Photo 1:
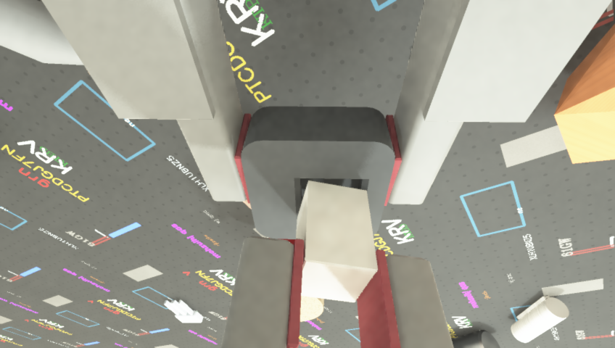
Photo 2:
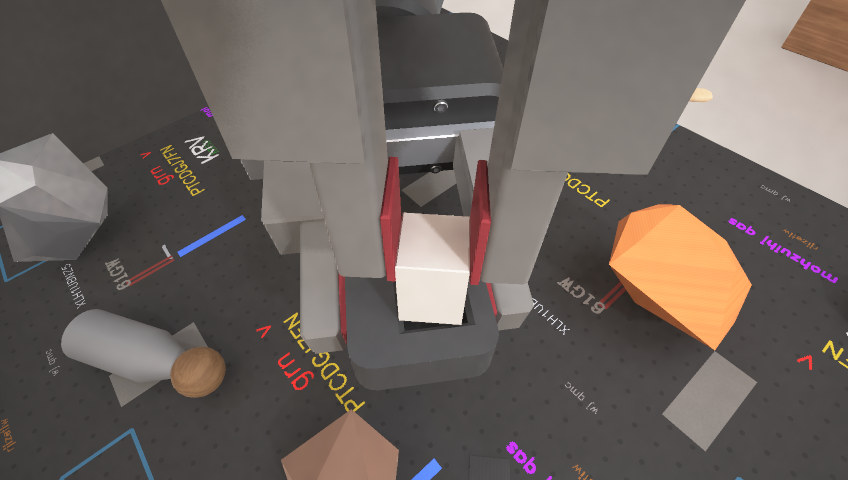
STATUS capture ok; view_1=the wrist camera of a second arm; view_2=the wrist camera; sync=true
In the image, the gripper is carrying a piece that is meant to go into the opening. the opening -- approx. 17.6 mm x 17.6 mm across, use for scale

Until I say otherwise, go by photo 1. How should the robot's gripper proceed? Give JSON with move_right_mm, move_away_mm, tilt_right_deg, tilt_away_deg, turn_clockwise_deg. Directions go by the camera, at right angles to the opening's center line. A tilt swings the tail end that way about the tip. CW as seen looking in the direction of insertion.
{"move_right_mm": 0.0, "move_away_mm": -0.1, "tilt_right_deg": 0, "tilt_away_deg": 0, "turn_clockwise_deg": -12}
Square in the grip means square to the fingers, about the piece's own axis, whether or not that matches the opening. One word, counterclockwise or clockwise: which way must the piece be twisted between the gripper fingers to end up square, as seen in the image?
counterclockwise
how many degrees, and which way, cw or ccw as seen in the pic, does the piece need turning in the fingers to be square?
2° ccw
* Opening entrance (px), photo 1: x=330, y=203
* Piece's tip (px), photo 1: x=330, y=204
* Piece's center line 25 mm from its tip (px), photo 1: x=332, y=282
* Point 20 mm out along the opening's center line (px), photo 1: x=331, y=262
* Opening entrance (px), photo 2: x=431, y=296
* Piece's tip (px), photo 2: x=432, y=296
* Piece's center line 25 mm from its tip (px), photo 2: x=434, y=241
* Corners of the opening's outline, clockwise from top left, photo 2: x=397, y=274, x=456, y=267, x=468, y=320, x=404, y=328
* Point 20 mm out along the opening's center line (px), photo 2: x=433, y=254
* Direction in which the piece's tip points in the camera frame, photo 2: [-0.01, 0.61, 0.79]
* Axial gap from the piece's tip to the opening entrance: 0 mm
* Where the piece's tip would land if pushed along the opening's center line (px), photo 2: x=432, y=296
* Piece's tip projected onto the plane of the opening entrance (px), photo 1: x=330, y=203
